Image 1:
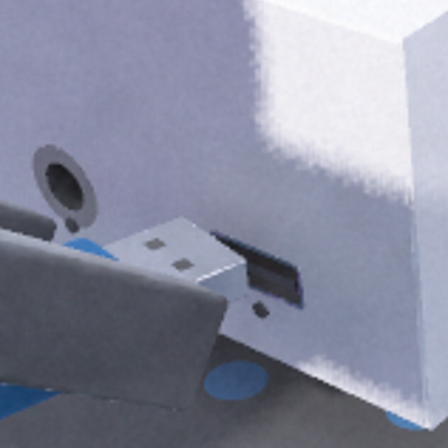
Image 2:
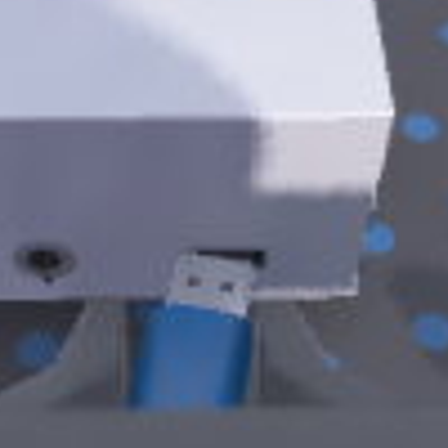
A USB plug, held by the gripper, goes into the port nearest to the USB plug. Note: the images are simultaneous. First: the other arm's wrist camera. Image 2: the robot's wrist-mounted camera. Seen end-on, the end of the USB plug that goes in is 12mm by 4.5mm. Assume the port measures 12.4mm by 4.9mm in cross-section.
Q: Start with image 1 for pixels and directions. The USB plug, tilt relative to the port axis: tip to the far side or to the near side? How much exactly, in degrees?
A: Near side, 6°
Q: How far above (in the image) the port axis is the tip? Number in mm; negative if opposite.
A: +4
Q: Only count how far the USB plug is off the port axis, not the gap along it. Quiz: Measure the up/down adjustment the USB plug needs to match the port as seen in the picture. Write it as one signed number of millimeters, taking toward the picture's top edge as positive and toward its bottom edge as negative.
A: -4 mm
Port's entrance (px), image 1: x=256, y=269
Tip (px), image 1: x=216, y=254
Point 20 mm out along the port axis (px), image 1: x=122, y=363
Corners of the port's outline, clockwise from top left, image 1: x=212, y=232, x=297, y=269, x=301, y=306, x=217, y=270
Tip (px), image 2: x=216, y=265
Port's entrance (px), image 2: x=225, y=258
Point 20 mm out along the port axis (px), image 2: x=229, y=364
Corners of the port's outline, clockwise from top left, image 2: x=188, y=250, x=263, y=249, x=262, y=267, x=188, y=267
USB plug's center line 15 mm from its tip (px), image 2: x=198, y=341
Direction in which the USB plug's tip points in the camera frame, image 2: [0.21, -0.72, 0.66]
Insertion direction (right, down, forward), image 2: [0.00, -0.78, 0.63]
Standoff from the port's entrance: 4 mm
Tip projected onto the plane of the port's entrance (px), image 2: x=215, y=246
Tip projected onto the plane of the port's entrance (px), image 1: x=241, y=237
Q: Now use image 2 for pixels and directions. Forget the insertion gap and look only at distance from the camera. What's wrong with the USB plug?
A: Too close to the camera.
